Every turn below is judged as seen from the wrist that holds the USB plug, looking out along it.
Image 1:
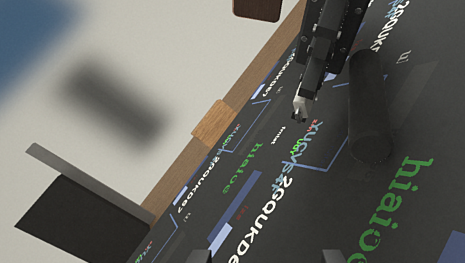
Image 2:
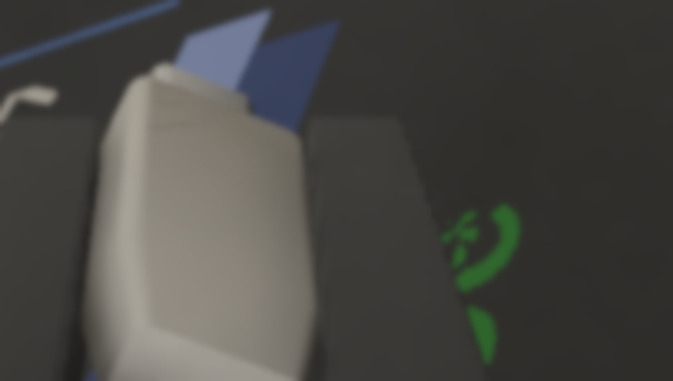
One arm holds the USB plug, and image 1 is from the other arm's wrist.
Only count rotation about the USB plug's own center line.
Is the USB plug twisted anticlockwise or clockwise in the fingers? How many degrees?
24° clockwise
